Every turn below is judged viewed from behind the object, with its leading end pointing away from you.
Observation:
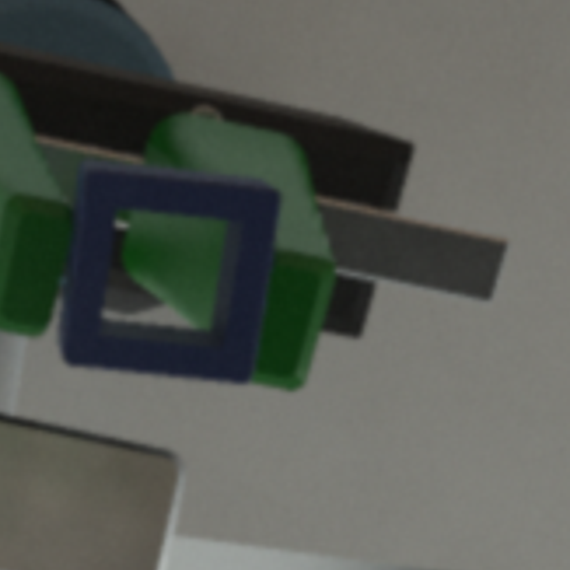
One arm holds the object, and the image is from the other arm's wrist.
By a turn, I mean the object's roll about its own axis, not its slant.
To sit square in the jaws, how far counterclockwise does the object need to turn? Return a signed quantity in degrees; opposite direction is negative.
6
